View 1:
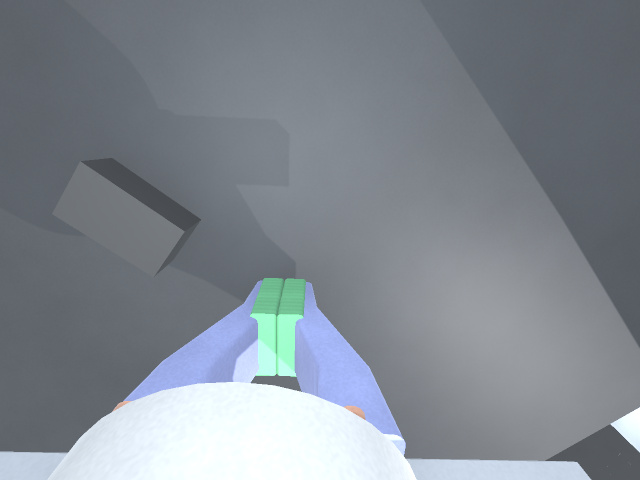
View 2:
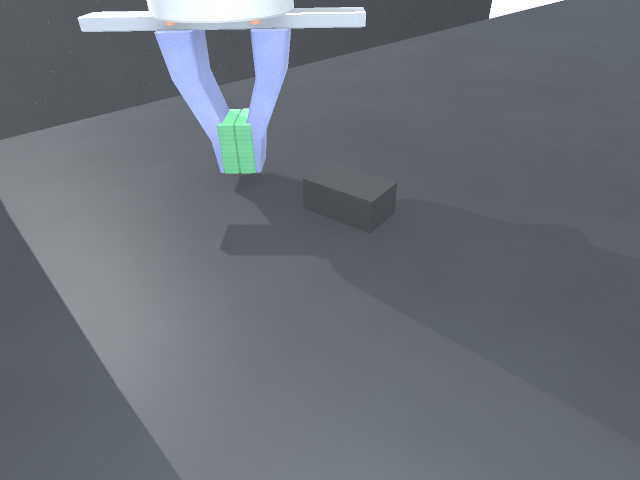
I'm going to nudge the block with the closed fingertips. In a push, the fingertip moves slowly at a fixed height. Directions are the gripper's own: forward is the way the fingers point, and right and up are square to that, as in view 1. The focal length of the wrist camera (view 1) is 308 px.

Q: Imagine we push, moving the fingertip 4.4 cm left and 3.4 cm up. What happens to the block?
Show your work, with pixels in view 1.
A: The push goes from (284, 304) to (164, 218).
In view 1, it goes mostly left.
The center of mass is at (132, 217).
The push's line passes above the center of mass.
Pushing left, above the center of mass, turns it counterclockwise.
Answer: It slides, and turns counterclockwise by about 30° (seen from above).

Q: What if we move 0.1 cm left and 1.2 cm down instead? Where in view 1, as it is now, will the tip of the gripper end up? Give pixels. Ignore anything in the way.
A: (281, 329)
